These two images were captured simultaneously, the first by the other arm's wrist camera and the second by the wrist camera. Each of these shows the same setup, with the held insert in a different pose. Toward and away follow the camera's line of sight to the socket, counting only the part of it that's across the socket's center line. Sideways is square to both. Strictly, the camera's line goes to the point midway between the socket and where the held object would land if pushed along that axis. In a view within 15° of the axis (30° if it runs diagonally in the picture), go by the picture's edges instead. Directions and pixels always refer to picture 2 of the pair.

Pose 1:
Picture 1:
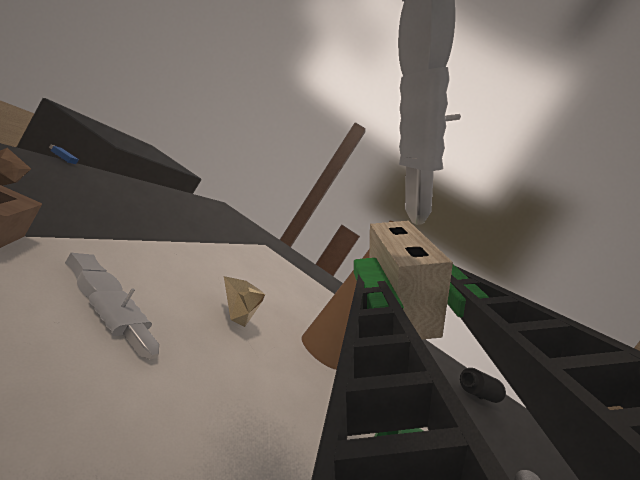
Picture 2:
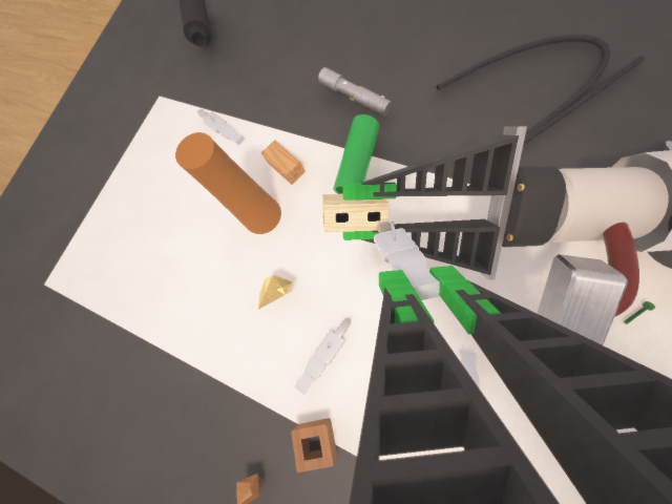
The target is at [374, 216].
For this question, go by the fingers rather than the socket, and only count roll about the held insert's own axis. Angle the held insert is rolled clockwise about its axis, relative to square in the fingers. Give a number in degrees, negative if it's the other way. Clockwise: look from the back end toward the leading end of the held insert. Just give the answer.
-10
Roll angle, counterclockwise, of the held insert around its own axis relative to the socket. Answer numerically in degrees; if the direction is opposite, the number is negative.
12
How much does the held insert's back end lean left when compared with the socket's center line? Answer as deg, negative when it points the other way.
0
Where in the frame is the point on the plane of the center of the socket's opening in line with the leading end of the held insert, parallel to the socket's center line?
[378, 219]
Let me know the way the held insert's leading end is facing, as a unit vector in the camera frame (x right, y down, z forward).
[-0.08, -0.42, 0.90]

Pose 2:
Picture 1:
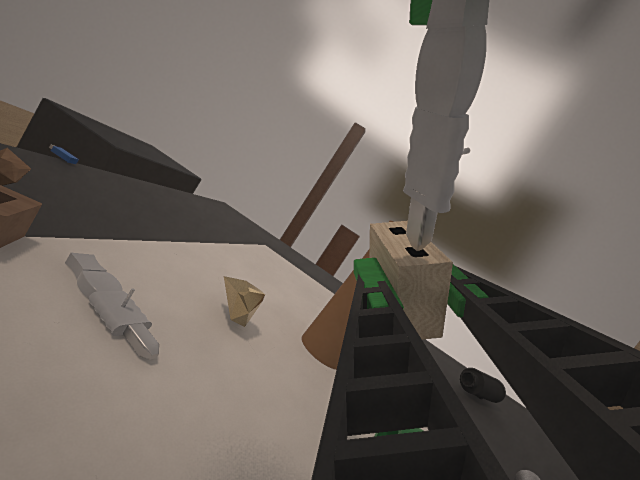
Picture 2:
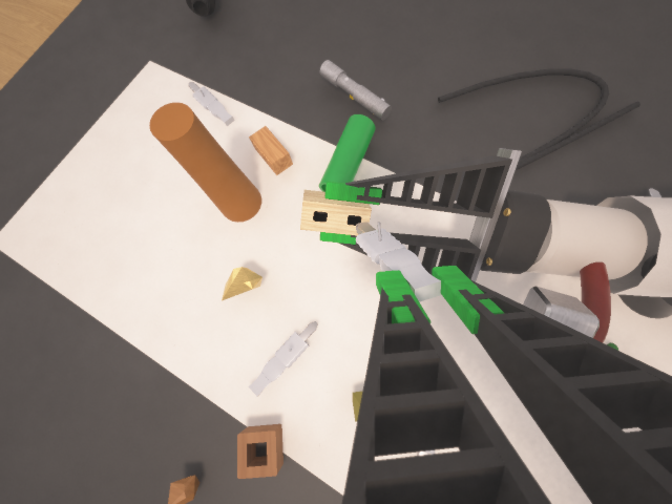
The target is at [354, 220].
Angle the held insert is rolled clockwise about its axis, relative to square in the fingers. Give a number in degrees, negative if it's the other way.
-6
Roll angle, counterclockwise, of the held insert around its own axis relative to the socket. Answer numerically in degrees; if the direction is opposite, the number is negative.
17
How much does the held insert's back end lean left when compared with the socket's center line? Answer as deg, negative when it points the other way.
-10
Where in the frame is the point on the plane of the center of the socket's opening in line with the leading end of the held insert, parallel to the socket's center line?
[359, 223]
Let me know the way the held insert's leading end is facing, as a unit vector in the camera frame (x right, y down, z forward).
[-0.27, -0.42, 0.87]

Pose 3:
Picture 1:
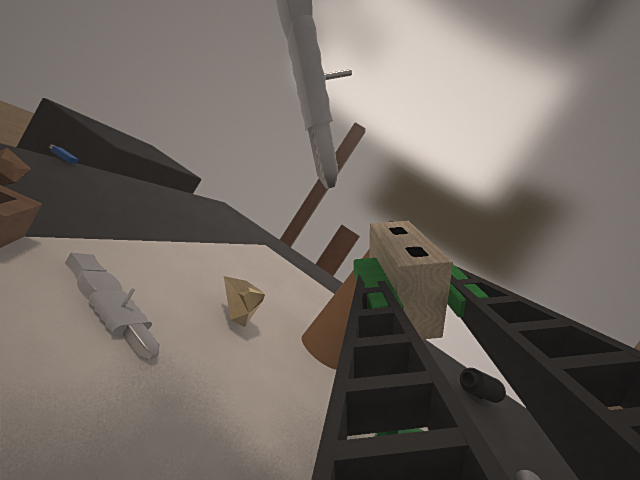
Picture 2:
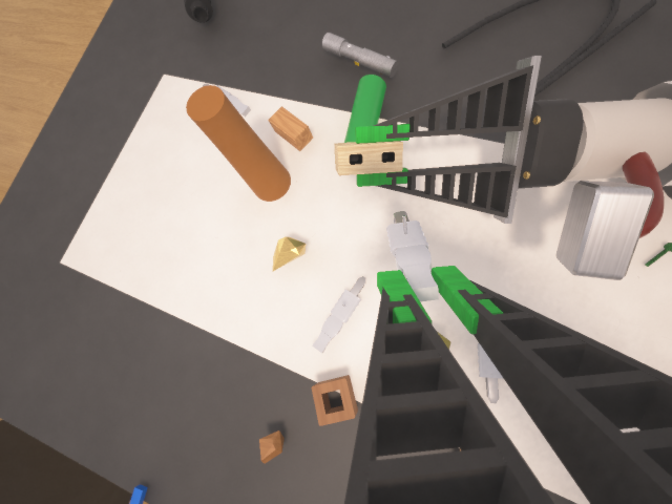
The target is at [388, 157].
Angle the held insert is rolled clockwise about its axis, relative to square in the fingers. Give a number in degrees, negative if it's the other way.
-9
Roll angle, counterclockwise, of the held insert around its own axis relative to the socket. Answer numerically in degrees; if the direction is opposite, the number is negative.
9
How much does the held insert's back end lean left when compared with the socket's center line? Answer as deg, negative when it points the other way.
7
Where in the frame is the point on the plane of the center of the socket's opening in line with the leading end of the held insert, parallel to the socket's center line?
[389, 203]
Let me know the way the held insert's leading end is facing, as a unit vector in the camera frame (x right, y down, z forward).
[0.06, -0.52, 0.85]

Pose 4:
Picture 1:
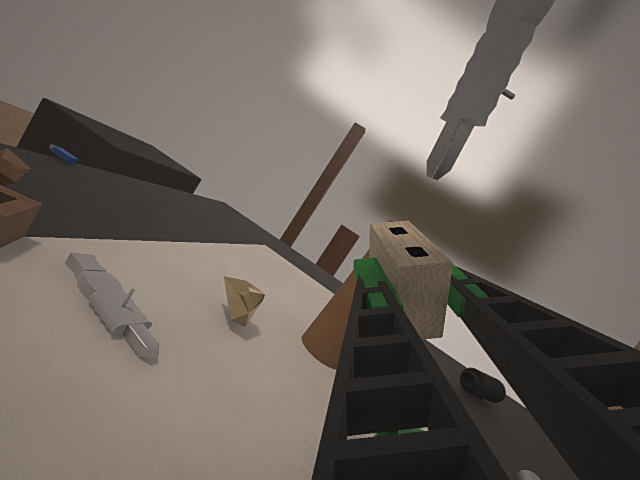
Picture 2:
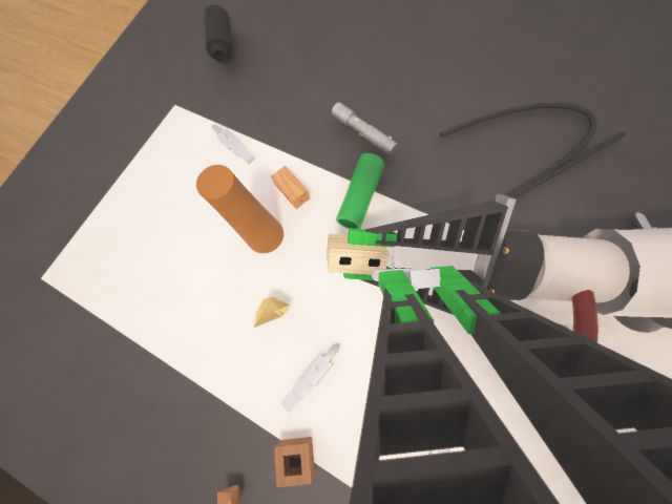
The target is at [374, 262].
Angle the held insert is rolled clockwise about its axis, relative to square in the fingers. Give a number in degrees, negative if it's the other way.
0
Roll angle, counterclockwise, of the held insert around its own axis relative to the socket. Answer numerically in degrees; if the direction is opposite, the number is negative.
9
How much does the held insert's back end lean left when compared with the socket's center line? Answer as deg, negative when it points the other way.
-11
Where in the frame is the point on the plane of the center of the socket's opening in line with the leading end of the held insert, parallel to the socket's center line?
[372, 257]
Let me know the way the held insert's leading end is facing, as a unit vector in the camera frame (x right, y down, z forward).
[-0.08, 0.05, 1.00]

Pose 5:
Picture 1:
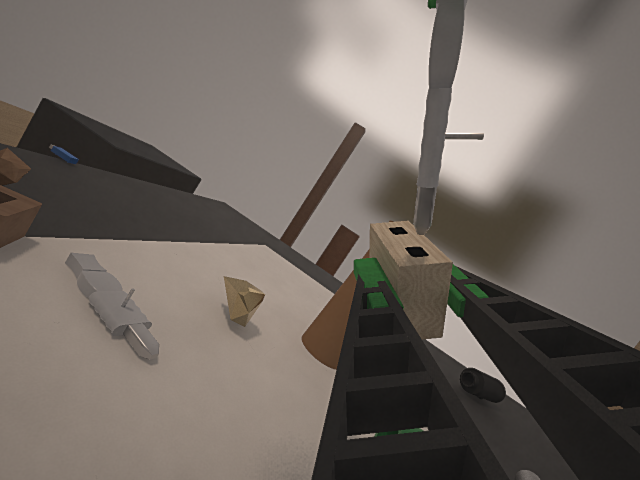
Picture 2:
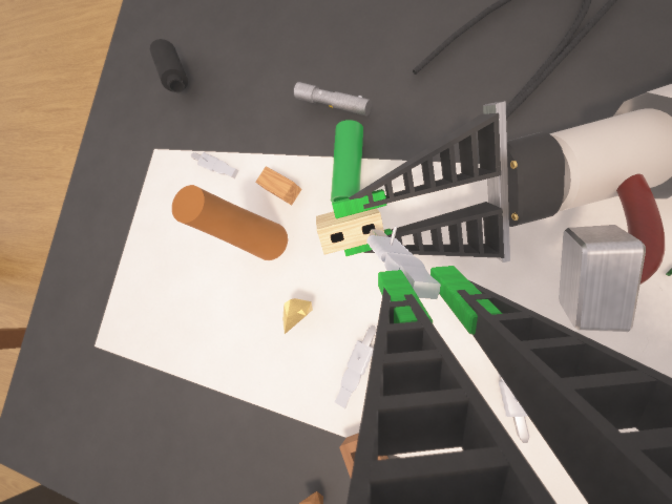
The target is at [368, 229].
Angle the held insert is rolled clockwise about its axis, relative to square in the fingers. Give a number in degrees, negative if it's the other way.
14
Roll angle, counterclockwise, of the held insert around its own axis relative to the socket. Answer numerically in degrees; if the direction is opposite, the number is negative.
-25
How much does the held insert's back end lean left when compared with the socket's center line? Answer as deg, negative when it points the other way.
-4
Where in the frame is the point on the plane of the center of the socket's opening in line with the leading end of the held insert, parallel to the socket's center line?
[371, 228]
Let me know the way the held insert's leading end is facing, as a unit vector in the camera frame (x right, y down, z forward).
[-0.14, -0.35, 0.92]
